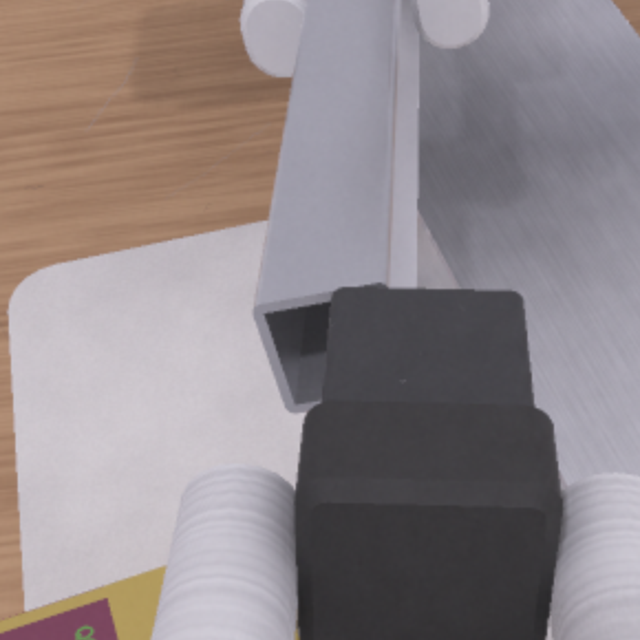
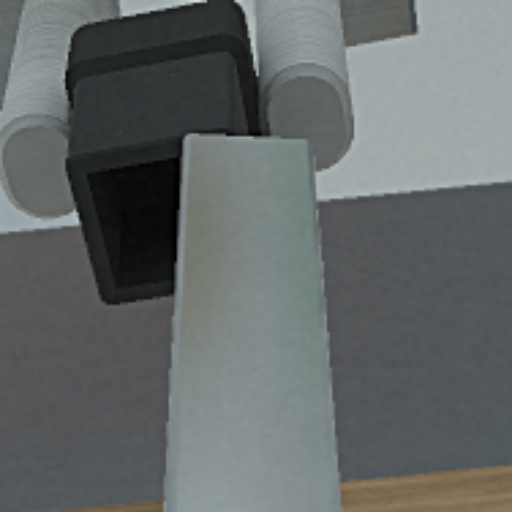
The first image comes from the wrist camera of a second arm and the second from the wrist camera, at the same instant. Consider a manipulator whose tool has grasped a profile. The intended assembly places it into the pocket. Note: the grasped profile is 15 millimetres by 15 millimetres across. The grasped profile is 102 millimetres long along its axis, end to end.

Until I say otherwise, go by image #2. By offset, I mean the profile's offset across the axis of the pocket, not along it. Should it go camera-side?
No.
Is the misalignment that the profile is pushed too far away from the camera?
No
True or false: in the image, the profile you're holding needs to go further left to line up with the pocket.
True
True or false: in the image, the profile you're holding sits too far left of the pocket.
False
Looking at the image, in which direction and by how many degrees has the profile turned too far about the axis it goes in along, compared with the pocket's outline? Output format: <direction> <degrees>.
clockwise 14
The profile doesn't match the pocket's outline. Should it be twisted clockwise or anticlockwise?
anticlockwise
